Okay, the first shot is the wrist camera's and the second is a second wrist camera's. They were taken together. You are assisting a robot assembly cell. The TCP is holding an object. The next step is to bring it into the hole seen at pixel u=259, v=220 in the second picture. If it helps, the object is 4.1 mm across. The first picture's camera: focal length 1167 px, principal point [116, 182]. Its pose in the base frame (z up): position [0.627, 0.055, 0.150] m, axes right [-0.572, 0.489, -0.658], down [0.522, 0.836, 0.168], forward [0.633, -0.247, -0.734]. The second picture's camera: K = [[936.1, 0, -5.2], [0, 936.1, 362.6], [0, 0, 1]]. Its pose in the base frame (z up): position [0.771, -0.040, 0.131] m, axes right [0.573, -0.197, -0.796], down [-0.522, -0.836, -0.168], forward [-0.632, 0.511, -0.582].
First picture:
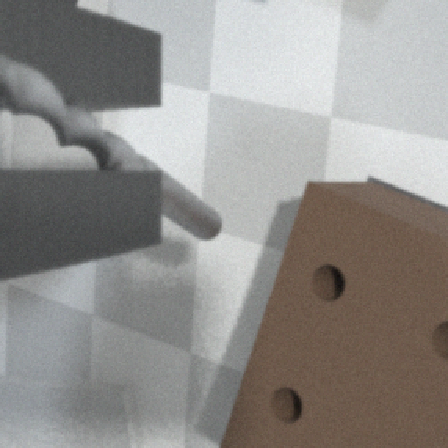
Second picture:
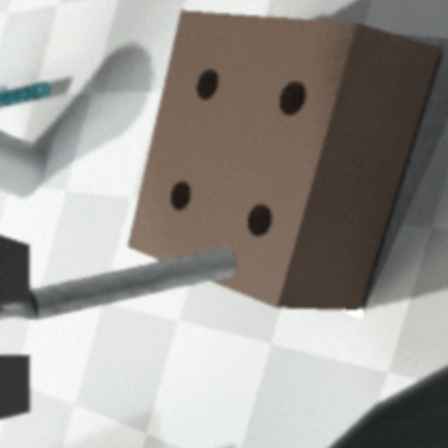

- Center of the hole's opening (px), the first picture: [328, 283]
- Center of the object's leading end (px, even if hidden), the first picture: [207, 225]
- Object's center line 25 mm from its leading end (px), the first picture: [145, 180]
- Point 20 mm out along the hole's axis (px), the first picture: [248, 293]
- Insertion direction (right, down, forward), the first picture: [0.62, 0.01, 0.79]
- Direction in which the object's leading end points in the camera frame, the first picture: [0.34, 0.22, 0.91]
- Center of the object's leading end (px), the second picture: [229, 261]
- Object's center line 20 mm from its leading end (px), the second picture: [91, 291]
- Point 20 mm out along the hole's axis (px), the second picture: [159, 209]
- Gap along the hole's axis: 15.6 mm
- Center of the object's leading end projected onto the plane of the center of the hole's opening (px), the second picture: [307, 266]
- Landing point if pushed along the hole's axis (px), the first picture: [271, 222]

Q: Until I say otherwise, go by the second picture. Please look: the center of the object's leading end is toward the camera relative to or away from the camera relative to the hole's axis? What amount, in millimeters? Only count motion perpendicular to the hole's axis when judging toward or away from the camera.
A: 10.0 mm toward

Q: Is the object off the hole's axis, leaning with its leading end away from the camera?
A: No

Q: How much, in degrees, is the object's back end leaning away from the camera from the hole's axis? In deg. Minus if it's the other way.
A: 15

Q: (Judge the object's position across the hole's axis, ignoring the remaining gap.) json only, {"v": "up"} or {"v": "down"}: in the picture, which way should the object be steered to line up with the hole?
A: {"v": "up"}

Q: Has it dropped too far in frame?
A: Yes

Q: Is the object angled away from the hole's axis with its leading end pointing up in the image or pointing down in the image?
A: Up

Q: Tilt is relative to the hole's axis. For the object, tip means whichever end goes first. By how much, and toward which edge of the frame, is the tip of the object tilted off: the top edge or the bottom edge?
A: 16° toward the top edge

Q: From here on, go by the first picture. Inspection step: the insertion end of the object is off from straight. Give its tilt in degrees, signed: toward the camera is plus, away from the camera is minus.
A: -19°

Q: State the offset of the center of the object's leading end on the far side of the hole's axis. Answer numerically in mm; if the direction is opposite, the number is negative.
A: 7.8

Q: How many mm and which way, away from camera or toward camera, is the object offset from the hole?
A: 7.8 mm away from the camera.

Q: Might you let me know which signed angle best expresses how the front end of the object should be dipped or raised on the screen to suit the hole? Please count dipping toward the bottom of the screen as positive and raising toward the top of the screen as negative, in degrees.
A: -11°

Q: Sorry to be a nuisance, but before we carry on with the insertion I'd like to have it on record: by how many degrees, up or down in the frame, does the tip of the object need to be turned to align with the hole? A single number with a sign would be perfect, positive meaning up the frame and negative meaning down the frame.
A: +11°
